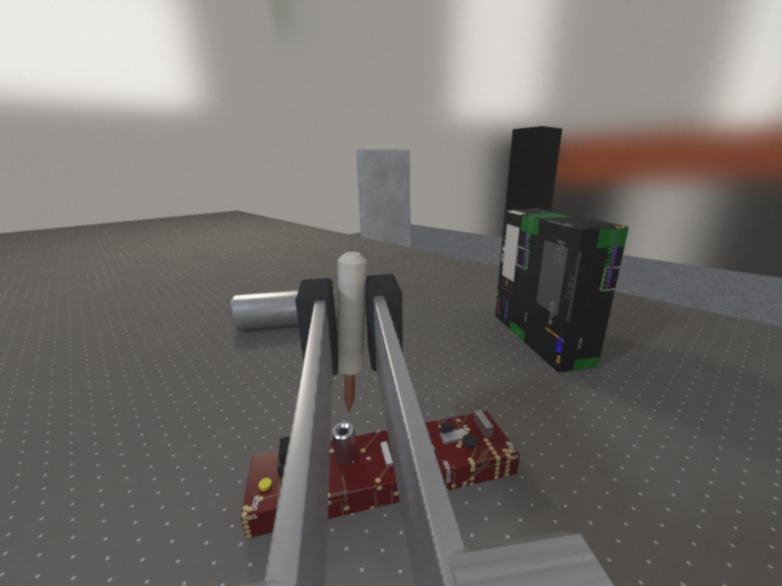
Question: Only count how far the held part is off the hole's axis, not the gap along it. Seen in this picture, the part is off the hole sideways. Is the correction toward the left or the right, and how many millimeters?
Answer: Toward the left, 2.6 mm

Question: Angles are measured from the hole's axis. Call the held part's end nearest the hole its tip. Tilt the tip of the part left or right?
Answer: Right
